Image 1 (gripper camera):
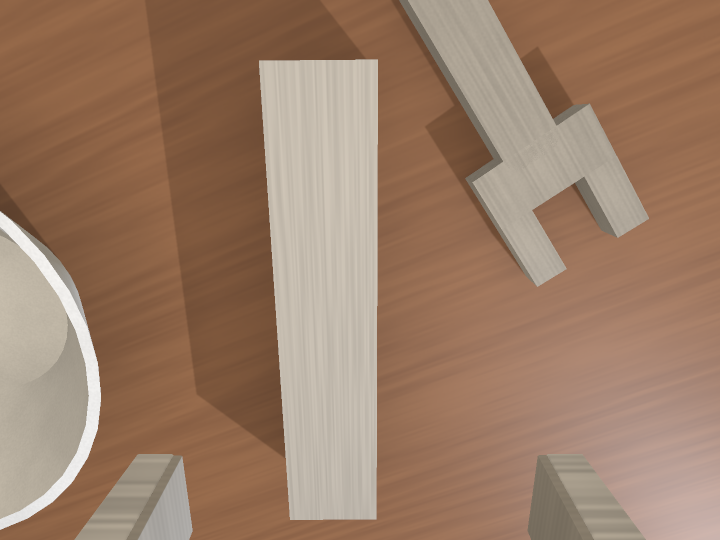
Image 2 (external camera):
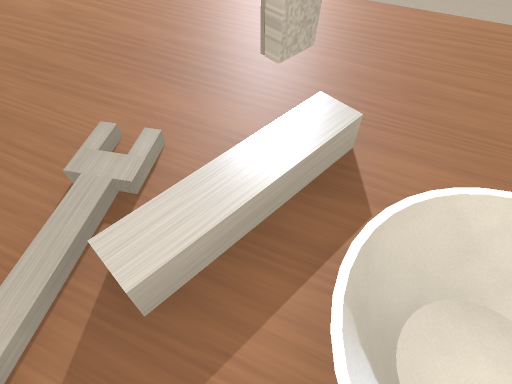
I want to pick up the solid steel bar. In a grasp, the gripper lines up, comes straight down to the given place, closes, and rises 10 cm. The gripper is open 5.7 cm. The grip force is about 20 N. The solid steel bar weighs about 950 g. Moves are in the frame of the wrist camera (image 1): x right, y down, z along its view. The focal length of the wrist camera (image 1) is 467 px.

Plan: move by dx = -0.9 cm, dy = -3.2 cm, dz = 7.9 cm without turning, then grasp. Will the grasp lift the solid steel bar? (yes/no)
yes

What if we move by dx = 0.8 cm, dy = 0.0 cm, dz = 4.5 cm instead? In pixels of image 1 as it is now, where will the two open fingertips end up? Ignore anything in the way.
(281, 411) and (499, 411)

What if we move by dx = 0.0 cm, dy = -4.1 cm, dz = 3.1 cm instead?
(236, 252) and (483, 252)

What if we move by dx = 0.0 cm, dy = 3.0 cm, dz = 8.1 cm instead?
(276, 466) and (444, 466)

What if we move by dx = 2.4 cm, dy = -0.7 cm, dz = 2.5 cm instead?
(339, 405) and (599, 405)
